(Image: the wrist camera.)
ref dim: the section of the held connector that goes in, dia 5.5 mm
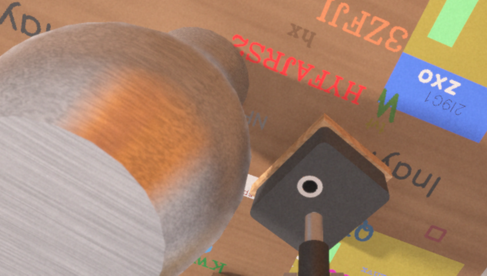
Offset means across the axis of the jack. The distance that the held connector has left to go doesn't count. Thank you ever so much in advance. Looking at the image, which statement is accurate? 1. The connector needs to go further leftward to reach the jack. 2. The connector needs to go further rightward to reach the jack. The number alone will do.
1
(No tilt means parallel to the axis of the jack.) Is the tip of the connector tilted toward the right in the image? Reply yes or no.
no
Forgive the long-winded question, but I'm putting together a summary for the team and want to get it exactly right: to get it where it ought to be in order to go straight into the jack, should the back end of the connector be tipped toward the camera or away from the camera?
Toward
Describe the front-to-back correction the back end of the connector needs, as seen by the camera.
Leaning toward the camera
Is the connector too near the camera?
Yes
